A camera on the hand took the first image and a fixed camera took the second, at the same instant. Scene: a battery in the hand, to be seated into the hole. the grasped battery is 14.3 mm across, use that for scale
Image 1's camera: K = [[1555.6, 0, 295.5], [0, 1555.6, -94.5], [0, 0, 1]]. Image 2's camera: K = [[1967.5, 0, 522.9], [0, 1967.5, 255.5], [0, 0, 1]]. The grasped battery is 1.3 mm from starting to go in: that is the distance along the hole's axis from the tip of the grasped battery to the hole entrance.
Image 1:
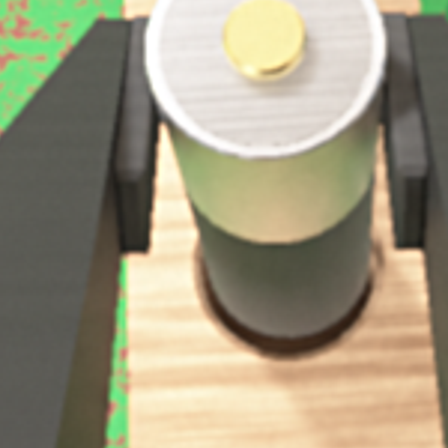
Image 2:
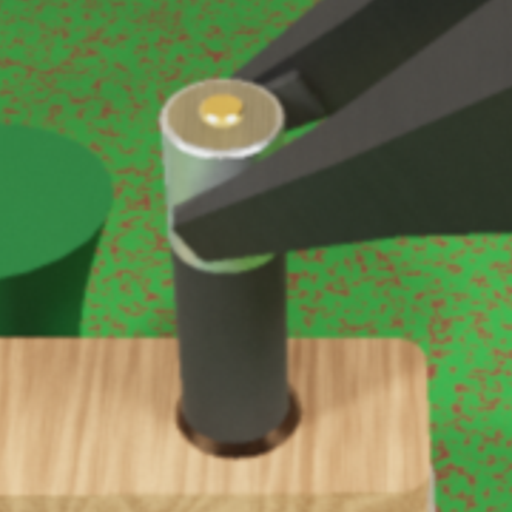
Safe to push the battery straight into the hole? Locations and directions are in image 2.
Yes. It's lined up and straight, so slide it straight in.
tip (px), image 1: (288, 255)
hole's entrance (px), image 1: (288, 262)
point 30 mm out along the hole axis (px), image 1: (276, 158)
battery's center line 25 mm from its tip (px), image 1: (279, 169)
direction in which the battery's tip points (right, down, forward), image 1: [0.02, 0.45, 0.89]
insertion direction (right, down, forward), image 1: [0.02, 0.45, 0.89]
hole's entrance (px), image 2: (238, 412)
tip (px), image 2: (235, 405)
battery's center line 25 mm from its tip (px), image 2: (229, 270)
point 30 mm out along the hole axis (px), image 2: (231, 249)
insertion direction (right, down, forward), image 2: [-0.07, 0.73, 0.68]
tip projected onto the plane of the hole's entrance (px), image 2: (236, 411)
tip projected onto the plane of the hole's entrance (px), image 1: (289, 259)
